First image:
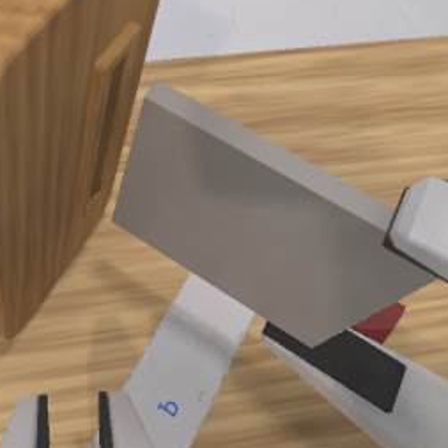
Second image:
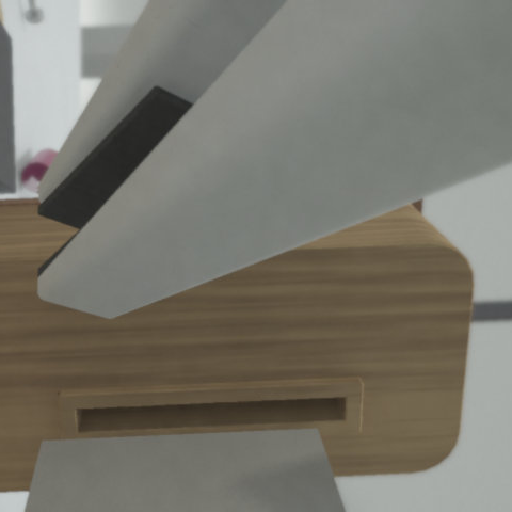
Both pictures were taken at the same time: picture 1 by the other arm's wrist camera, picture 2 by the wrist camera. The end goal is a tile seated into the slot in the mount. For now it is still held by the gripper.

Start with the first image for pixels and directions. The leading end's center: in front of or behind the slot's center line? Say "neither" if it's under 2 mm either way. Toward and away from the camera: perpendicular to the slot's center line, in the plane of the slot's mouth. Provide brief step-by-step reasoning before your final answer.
The first image: leading end at (130, 162), slot at (105, 143)
The second image: leading end at (180, 444), slot at (211, 415)
Let g be the gap along the axis, d the offset away from the first image's camera, and s the offset downward in the first image
s ≈ 0.8 mm
In the first image it looks 7.6 mm out along the axis: 0.98 g + 0.2 d = 7.6
In the second image it looks -7.4 mm across the axis (right is positive): -0.9 d - 0.44 s = -7.4
Solving: g = 6.2 mm, d = 7.8 mm
=> behind
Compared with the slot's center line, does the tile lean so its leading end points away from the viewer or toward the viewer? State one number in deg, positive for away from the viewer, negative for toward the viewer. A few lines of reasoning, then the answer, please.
If it were straight, the tile would be seen about 81° from end-on
It's seen about 81° from end-on
Its tail end leans 81 - 81 = 0°
=> 0
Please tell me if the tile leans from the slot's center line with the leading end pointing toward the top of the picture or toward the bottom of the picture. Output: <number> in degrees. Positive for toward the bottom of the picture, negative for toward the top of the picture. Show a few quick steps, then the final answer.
Leading end at (130, 162)
50 mm back along its center line: (321, 276)
If it were straight, that would be at (321, 275)
The difference has a component of 1.1 px toward the bottom of the picture
At about 4.49 px/mm, that's 1.1 / 4.49 = 0.2 mm
Its tail end leans asin(0.2 / 50) = 0° that way
=> 0
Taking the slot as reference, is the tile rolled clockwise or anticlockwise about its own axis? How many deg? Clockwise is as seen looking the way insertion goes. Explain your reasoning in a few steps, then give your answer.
Across its leading end, its midline runs from (124, 170) to (135, 154)
Matched to the slot, that would run from (124, 170) to (135, 154)
So it's rolled about 0°
=> 0°
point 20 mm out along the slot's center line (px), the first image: (179, 187)
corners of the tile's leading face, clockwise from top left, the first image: (157, 79), (120, 207), (110, 221), (144, 96)
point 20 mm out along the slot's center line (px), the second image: (217, 468)
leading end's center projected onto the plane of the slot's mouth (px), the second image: (180, 429)
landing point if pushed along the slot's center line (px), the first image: (108, 150)
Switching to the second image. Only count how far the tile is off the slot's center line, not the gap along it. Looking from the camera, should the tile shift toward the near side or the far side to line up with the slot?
Near side
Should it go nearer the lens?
Yes
